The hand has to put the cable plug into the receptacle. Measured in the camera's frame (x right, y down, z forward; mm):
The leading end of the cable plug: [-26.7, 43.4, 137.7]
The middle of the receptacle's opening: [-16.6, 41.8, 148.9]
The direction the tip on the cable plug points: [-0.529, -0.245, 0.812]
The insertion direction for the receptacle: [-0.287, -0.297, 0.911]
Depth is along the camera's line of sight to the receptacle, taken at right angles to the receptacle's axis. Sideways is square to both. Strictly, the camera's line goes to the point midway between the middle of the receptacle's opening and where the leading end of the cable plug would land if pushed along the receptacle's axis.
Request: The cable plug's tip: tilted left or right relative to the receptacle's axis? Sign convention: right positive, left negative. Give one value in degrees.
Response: -15

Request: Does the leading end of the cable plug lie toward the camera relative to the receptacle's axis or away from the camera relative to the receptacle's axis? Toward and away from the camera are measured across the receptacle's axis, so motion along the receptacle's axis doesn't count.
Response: toward

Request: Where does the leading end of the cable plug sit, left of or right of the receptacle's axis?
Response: left
